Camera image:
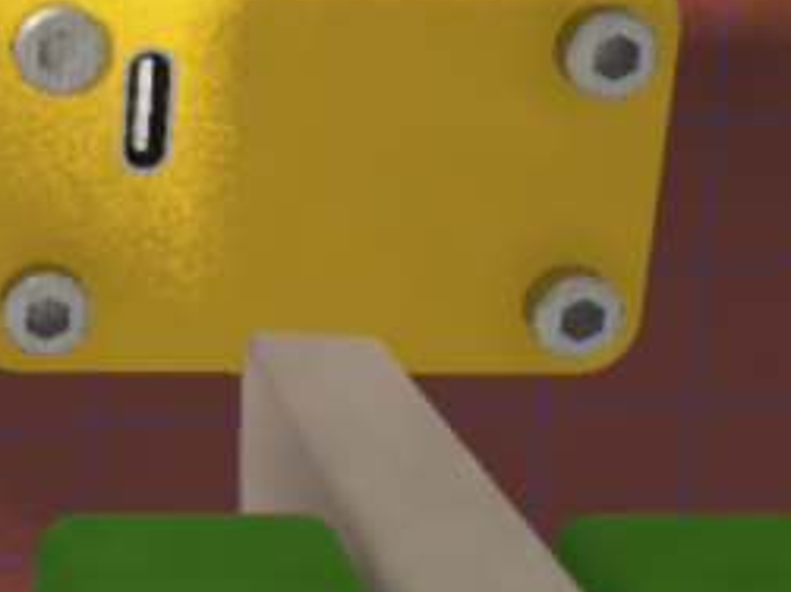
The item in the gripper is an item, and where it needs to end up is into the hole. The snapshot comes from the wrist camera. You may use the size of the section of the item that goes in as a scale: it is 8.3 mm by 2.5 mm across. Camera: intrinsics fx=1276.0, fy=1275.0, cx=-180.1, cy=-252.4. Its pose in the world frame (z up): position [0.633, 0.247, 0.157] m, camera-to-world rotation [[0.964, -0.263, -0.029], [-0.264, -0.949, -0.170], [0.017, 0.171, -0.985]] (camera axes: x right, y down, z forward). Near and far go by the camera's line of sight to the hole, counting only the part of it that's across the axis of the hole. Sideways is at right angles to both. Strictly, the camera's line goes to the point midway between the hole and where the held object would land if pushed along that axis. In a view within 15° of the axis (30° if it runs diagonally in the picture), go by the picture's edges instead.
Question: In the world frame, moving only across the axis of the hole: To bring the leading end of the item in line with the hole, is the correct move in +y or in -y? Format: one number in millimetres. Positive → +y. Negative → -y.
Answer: +2
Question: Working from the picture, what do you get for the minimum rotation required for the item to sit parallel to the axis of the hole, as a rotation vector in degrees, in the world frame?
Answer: [13, 3, 0]
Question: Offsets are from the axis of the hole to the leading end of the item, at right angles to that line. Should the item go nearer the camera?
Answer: Yes
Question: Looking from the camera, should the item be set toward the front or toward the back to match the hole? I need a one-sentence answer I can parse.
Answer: It should be set toward the front.
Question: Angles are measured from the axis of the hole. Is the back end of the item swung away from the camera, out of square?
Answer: No
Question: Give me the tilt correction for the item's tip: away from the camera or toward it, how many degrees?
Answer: Toward the camera, 13°
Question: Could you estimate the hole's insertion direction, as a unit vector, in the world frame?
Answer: [0.00, 0.00, -1.00]
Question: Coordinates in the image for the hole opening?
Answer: (147, 110)
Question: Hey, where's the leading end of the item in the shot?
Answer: (265, 423)
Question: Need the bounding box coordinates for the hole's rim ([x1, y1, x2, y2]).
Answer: [124, 52, 170, 167]
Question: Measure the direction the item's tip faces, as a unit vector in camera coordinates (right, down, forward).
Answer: [0.09, 0.03, 1.00]
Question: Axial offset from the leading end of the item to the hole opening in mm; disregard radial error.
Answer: 28 mm
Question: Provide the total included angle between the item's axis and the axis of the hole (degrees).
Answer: 13°
